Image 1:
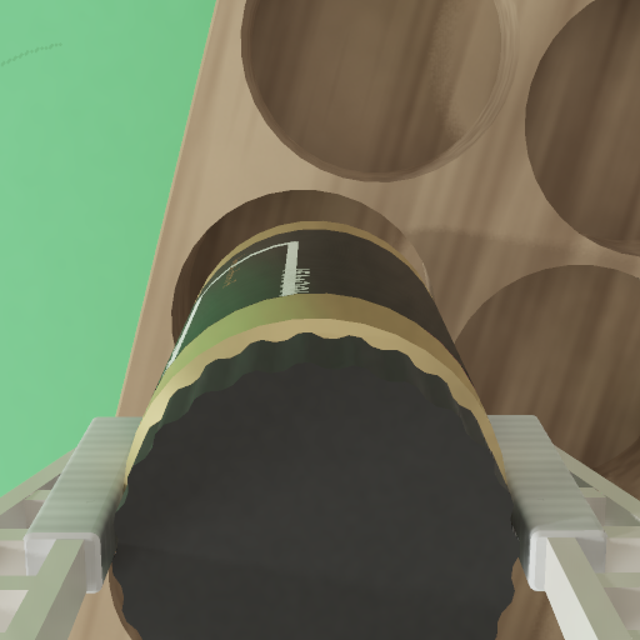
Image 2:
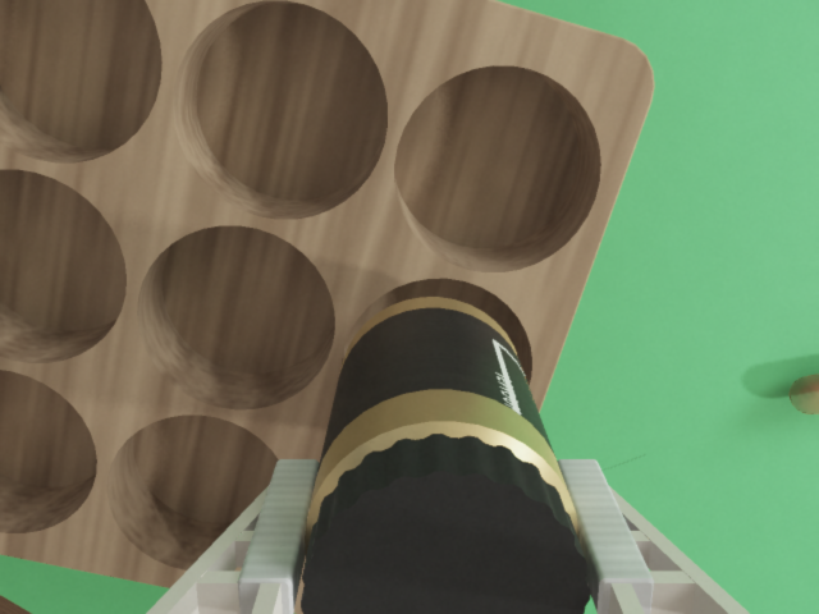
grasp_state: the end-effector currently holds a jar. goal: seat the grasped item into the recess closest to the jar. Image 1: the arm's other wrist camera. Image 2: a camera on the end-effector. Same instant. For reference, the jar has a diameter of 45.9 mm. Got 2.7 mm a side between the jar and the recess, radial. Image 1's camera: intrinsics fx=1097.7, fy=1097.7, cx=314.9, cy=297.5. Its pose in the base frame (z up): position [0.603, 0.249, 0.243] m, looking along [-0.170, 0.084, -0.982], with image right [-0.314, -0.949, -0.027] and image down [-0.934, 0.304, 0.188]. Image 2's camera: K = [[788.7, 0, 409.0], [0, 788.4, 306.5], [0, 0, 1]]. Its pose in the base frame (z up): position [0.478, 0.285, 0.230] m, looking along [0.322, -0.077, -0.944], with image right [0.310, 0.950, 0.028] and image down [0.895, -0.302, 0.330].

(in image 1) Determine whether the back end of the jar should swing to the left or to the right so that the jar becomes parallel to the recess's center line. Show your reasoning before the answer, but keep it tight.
Leading end at [314, 342]
50 mm back along its center line: [315, 437]
If it were straight, that would be at [304, 424]
The difference has a component of 10.2 px to the right
At about 7.17 px/mm, that's 10.2 / 7.17 = 1.4 mm
Its back end leans asin(1.4 / 50) = 2° that way, so its leading end points to the left
Answer: Left
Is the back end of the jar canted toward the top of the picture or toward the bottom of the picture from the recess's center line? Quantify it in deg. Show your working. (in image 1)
Leading end at [314, 342]
50 mm back along its center line: [315, 437]
If it were straight, that would be at [304, 424]
The difference has a component of 13.7 px toward the bottom of the picture
At about 6.89 px/mm, that's 13.7 / 6.89 = 2.0 mm
Its back end leans asin(2.0 / 50) = 2° that way, so its leading end points toward the top of the picture
Answer: 2° down
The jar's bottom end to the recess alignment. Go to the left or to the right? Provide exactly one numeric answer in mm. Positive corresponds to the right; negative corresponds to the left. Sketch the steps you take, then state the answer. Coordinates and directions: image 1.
Leading end at [314, 342], recess at [303, 322]
Gap along the axis ≈ 10.5 mm
Pushed straight in, it lands at [316, 330]
Its miss has a component of 12.5 px to the right
Scale that way ≈ 5.17 px/mm
Offset = 12.5 / 5.17 = 2.4 mm
Answer: -2.4
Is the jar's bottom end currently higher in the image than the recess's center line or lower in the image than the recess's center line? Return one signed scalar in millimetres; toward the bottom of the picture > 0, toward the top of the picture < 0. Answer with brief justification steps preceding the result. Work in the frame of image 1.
Leading end at [314, 342], recess at [303, 322]
Gap along the axis ≈ 10.5 mm
Pushed straight in, it lands at [316, 330]
Its miss has a component of 7.6 px toward the bottom of the picture
Scale that way ≈ 5.06 px/mm
Offset = 7.6 / 5.06 = 1.5 mm
Answer: 1.5
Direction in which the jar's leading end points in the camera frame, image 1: [0.00, -0.23, 0.97]
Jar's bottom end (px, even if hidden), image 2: [430, 380]
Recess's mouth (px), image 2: [437, 369]
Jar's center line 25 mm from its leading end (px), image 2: [433, 423]
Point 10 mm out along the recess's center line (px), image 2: [439, 385]
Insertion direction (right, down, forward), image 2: [-0.03, -0.33, 0.94]
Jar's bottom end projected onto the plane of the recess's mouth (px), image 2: [428, 364]
